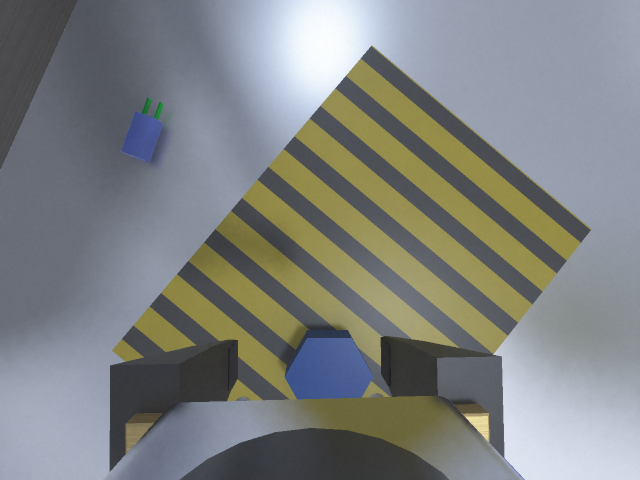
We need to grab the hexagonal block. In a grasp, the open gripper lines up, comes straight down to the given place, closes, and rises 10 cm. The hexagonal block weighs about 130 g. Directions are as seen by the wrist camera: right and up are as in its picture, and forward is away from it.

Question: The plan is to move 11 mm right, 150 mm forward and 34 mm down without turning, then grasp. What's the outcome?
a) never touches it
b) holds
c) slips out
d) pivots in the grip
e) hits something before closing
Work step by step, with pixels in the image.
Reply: Open fingertips: [290, 337] and [362, 335]
Their height above the table: 36 mm
Way in: clear.
Between the pads: nothing. They close 5 mm short of it.
Answer: a

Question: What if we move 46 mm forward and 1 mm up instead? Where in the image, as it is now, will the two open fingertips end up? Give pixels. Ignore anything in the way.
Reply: [257, 329] and [366, 326]

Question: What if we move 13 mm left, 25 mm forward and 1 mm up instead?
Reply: [225, 339] and [348, 337]

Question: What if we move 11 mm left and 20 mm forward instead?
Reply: [226, 345] and [352, 342]

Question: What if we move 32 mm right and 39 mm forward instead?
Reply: [309, 334] and [422, 332]

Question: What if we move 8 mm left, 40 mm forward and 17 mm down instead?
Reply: [241, 363] and [354, 360]

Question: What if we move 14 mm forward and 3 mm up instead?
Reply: [245, 343] and [375, 340]

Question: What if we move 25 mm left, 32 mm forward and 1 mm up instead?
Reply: [207, 336] and [325, 334]

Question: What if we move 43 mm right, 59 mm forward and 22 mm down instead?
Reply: [326, 359] and [429, 357]
